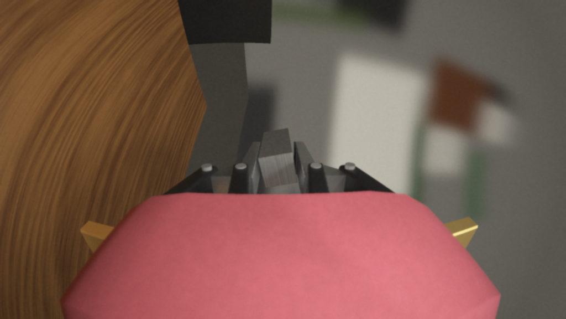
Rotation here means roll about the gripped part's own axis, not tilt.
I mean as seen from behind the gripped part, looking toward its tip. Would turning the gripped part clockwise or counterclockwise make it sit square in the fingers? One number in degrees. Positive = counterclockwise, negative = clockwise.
-10
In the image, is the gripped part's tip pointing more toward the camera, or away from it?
away
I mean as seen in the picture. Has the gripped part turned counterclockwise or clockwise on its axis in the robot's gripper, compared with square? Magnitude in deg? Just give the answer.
counterclockwise, 10°
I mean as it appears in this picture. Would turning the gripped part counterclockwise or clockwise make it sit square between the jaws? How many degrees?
clockwise, 10°
